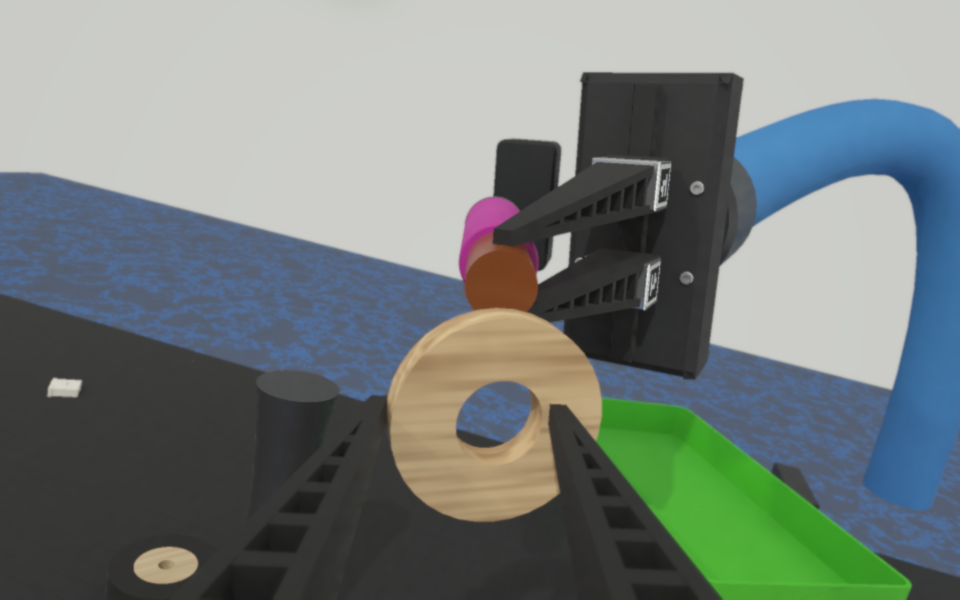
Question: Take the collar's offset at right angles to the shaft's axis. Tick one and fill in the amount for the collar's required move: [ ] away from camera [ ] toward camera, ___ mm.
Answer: Toward camera, 28 mm
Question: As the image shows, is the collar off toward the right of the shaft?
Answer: No
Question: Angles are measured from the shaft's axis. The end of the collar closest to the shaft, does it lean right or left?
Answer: It leans left.
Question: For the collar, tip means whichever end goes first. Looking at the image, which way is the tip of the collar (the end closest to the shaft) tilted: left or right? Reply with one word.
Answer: left
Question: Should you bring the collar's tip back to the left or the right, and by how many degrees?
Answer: The right, 15°
